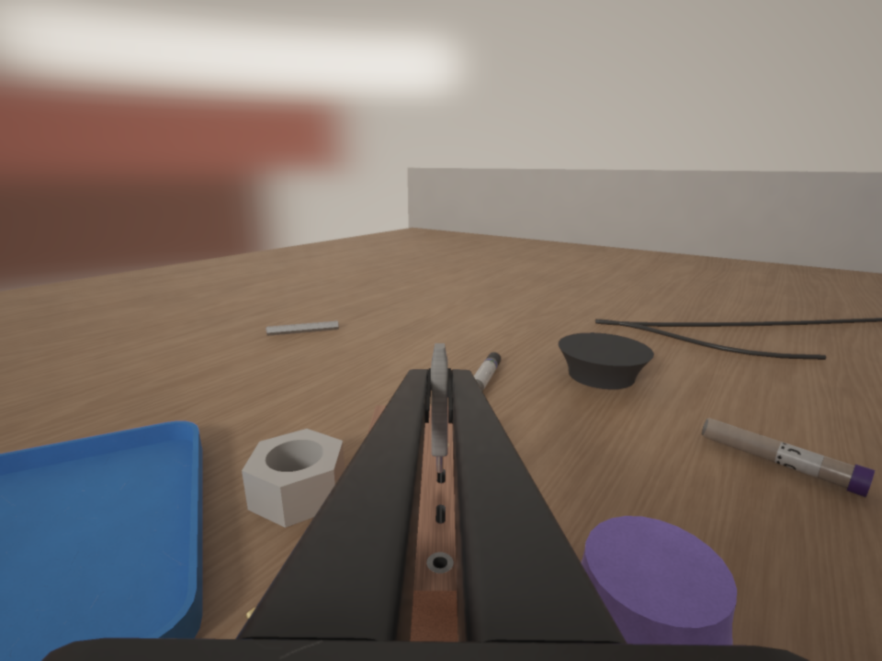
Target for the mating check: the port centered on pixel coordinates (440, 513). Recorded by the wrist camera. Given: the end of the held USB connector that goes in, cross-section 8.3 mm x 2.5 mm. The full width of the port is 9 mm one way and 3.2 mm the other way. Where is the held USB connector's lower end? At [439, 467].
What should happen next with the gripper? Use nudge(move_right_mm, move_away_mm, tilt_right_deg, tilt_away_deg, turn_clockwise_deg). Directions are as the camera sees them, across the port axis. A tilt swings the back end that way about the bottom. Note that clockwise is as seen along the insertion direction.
nudge(0.4, -15.4, 0, -9, 0)

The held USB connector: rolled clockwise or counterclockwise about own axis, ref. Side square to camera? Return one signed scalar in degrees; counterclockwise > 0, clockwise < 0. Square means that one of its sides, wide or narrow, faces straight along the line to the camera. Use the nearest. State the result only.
-1
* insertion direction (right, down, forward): [-0.01, 0.94, 0.33]
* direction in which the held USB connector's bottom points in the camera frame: [0.00, 0.98, 0.18]

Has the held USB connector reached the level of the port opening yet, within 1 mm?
no
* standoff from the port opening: 7.0 mm
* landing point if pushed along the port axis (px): [439, 484]
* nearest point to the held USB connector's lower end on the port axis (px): [440, 496]
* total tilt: 9 degrees
